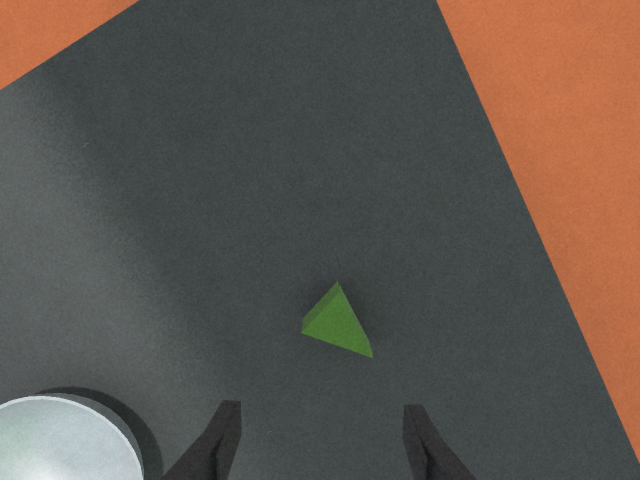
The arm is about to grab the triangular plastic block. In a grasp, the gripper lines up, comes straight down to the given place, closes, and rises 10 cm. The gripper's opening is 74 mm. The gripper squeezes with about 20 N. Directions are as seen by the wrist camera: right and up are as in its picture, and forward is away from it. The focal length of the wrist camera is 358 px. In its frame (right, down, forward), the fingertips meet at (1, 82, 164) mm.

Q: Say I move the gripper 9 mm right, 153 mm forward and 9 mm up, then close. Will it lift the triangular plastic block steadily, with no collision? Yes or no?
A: Yes

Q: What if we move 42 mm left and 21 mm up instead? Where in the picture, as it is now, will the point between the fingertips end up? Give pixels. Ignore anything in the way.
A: (229, 372)

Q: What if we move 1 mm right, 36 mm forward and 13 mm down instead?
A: (323, 409)

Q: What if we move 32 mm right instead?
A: (390, 419)
